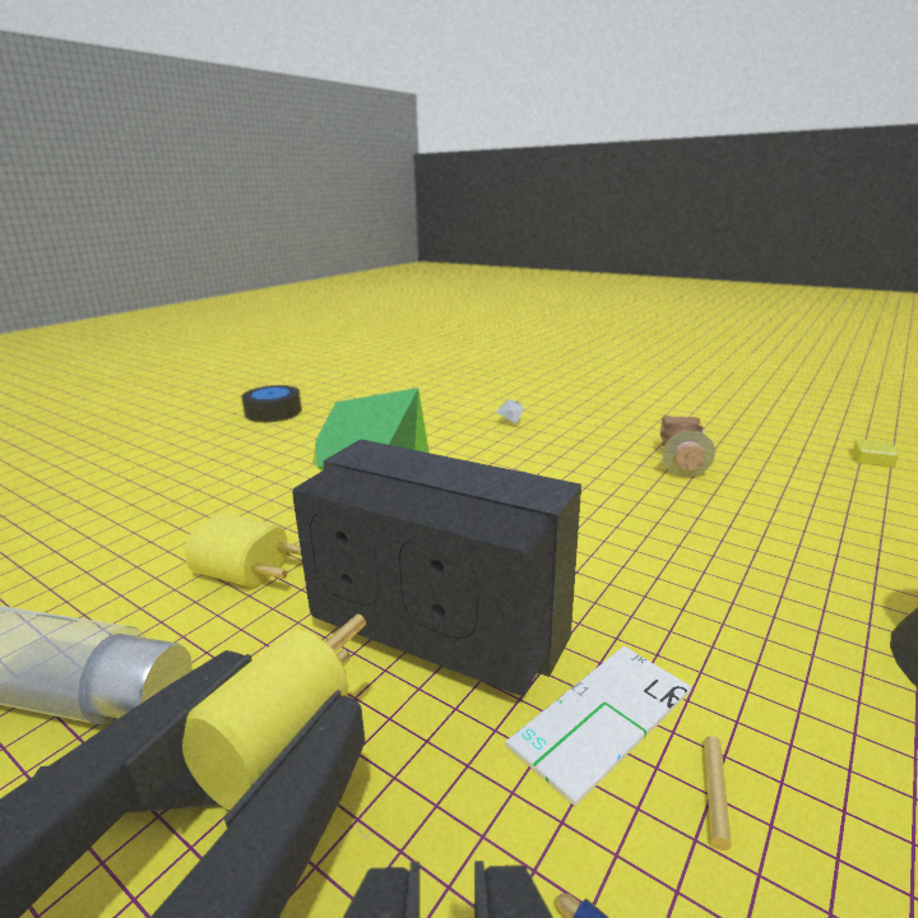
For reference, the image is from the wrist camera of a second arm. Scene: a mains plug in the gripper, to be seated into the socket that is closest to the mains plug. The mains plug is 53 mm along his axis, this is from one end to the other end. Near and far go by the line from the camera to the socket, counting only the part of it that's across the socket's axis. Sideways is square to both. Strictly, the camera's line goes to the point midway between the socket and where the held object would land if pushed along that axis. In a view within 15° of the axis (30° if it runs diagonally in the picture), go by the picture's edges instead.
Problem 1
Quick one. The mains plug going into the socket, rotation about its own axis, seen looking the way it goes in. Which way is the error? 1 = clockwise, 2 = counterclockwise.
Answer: 1

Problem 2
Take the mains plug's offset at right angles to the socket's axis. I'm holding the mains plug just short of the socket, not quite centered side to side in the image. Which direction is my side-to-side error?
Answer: Leftward.

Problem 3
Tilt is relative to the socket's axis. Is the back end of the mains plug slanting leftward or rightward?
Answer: It slants leftward.

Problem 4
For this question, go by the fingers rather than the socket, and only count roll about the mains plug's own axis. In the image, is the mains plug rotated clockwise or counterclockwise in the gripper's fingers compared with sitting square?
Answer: clockwise

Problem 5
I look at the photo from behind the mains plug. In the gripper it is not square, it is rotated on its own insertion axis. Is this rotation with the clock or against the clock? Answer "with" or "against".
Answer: with
